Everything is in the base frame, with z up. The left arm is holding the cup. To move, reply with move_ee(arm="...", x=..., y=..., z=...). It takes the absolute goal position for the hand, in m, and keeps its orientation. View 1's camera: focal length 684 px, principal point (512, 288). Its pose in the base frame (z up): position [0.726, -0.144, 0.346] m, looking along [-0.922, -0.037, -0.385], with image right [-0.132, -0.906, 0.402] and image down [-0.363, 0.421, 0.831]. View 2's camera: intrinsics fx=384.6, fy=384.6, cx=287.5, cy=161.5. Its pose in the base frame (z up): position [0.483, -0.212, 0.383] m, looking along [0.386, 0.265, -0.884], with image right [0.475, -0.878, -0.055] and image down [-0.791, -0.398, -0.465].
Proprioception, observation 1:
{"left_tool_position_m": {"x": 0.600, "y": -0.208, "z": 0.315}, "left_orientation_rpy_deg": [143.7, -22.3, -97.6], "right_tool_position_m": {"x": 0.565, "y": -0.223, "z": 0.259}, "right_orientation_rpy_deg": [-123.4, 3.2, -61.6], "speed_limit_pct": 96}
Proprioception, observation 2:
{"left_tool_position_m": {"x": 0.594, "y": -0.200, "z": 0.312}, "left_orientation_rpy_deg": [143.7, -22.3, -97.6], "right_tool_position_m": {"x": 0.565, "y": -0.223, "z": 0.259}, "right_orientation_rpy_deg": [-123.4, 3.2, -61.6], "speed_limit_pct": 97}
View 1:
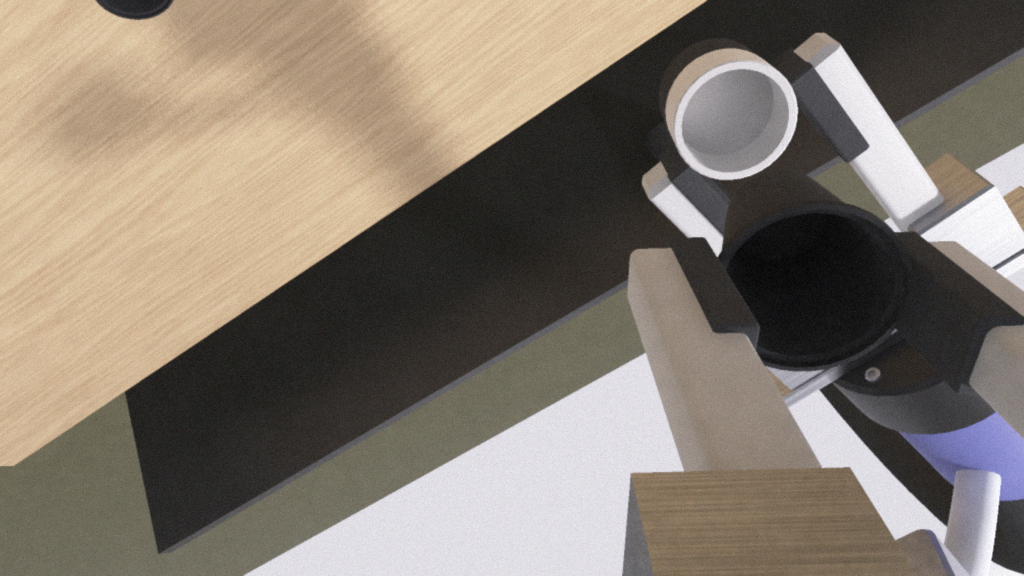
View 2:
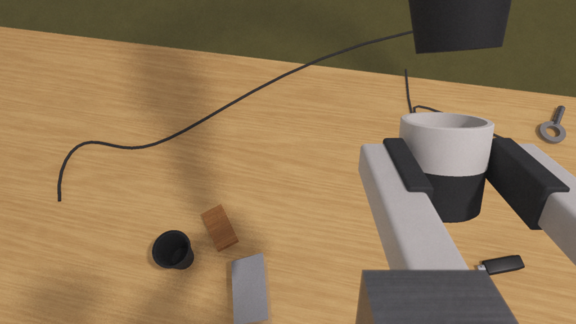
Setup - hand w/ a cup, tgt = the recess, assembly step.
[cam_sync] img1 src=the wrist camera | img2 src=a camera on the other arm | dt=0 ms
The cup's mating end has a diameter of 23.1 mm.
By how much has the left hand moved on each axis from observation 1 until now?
{"x": -0.006, "y": 0.008, "z": -0.003}
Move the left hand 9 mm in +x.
move_ee(arm="left", x=0.603, y=-0.200, z=0.312)
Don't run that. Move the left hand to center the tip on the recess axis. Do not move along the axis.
move_ee(arm="left", x=0.607, y=-0.199, z=0.300)
